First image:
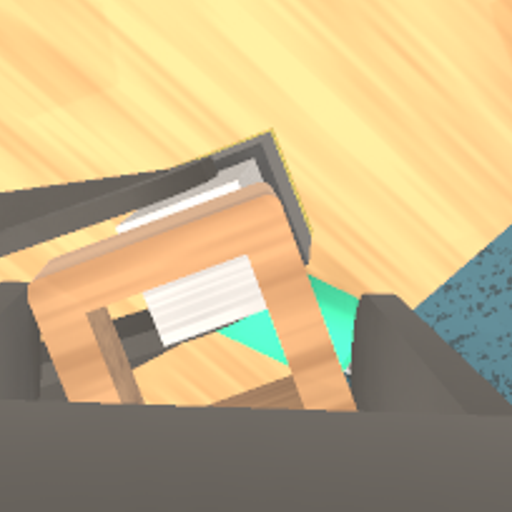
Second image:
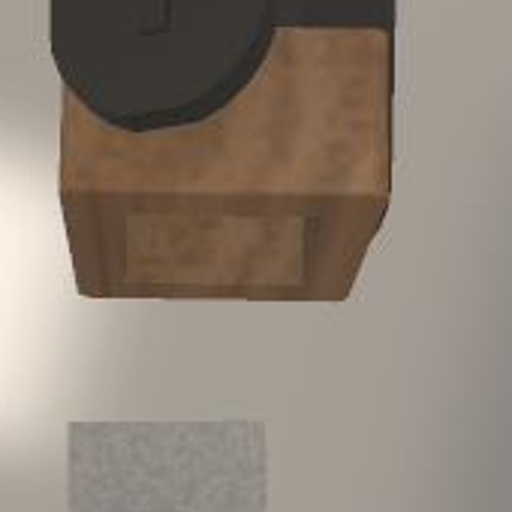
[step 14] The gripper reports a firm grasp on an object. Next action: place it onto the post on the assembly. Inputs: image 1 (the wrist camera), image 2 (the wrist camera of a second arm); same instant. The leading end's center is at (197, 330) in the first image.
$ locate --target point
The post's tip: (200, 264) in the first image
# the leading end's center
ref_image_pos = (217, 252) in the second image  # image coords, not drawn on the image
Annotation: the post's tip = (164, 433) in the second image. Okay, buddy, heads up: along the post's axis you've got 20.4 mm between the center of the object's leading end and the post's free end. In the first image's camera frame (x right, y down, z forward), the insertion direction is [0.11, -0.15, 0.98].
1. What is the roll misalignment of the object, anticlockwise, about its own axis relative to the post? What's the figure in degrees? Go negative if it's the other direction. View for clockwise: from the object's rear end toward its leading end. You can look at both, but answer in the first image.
-1

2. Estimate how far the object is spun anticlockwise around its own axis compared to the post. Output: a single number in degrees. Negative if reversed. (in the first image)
-1

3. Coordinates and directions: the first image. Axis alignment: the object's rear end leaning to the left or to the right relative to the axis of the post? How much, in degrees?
6° right

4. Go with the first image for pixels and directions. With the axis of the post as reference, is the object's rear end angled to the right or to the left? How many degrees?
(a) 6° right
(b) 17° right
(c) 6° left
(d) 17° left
a

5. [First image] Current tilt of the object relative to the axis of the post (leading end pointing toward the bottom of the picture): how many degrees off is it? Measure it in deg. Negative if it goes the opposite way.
1

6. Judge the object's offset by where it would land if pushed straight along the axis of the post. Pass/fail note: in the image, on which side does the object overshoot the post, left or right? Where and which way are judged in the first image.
Right

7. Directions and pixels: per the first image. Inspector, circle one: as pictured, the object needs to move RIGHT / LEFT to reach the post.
Left

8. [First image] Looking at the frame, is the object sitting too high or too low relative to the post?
Too low

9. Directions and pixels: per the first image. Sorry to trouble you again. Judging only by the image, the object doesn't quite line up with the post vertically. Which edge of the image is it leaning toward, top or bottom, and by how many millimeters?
Bottom, 6 mm

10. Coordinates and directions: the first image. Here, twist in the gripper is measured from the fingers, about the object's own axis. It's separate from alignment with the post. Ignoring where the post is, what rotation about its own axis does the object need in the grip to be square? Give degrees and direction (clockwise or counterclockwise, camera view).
22° clockwise

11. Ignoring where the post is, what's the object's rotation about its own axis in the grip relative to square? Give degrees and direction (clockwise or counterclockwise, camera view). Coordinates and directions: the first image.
22° counterclockwise

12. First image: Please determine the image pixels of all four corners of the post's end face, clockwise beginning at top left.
(115, 227), (237, 179), (285, 302), (164, 346)

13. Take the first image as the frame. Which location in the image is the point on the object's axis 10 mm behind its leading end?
(196, 347)

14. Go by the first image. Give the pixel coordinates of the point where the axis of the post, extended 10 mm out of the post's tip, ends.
(192, 276)

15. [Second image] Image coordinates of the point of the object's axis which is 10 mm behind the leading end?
(218, 168)

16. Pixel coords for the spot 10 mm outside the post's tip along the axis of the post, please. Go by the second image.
(164, 345)

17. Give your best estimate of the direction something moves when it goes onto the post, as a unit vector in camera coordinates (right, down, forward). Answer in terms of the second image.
[0.00, 1.00, -0.05]

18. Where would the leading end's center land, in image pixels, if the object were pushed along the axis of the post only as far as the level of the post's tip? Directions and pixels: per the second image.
(218, 432)

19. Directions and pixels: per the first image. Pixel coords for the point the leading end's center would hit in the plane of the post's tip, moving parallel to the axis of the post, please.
(211, 300)
